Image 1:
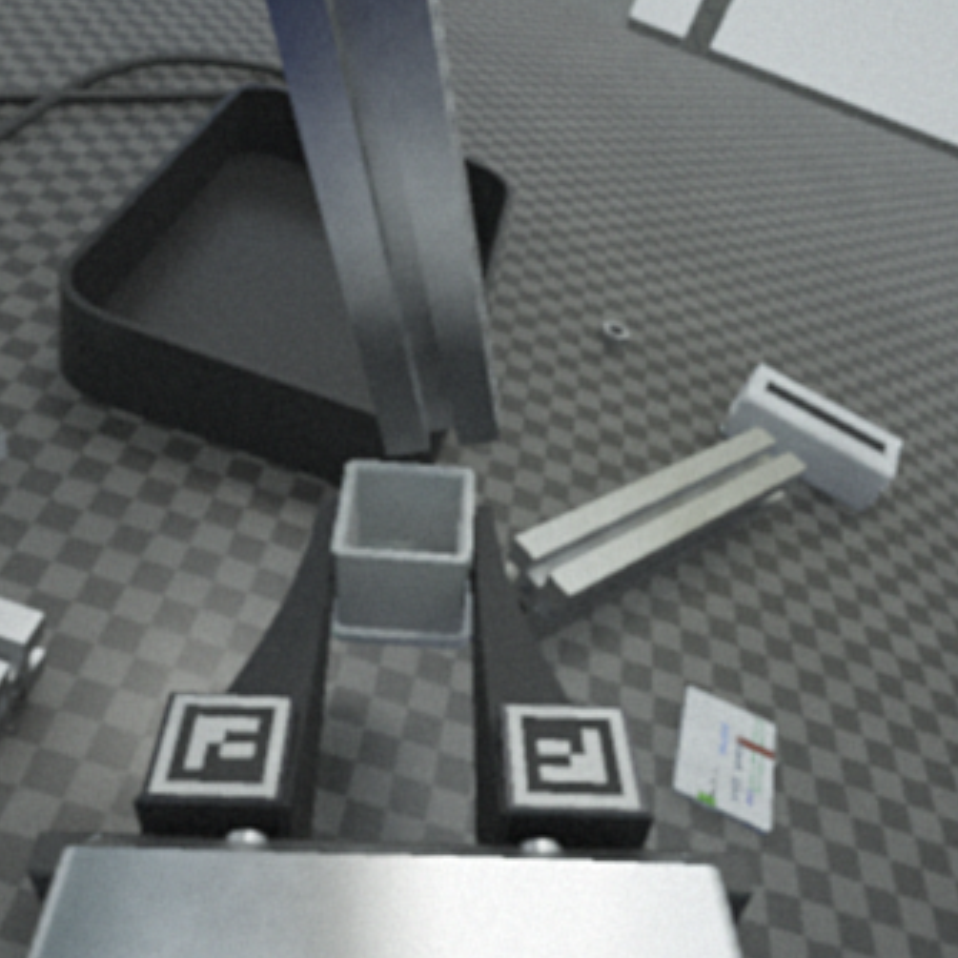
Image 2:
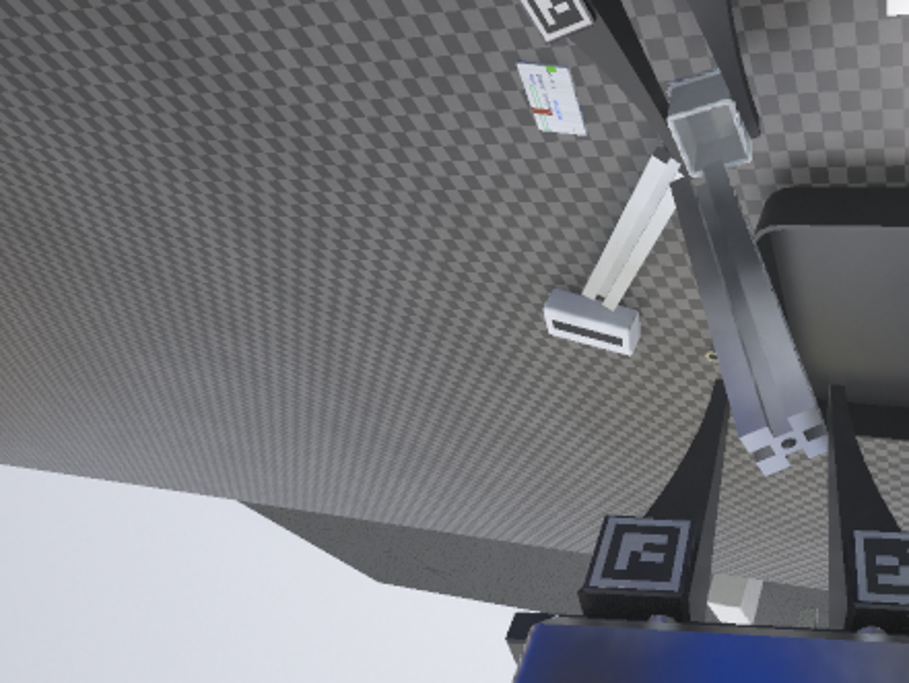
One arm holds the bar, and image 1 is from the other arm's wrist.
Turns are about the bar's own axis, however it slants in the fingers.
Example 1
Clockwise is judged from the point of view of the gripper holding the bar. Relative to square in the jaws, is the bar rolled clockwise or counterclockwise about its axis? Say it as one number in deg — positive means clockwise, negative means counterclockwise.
-20
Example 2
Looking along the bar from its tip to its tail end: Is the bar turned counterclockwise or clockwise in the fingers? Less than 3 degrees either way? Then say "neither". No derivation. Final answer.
clockwise
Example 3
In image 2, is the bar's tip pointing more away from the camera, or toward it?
away
